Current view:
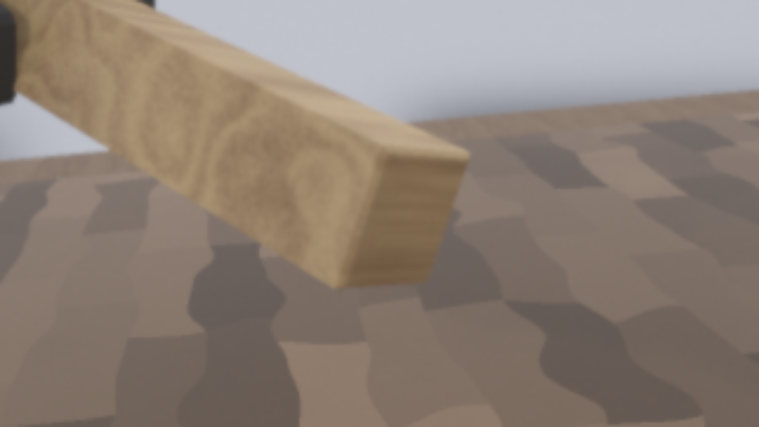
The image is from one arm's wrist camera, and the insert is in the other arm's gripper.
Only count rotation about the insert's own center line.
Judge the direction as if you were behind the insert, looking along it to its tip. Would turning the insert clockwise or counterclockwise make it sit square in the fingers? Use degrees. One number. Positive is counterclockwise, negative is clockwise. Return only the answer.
-17
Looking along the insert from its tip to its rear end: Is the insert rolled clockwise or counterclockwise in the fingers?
Clockwise
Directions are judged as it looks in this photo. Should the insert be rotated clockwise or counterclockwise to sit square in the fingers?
Counterclockwise
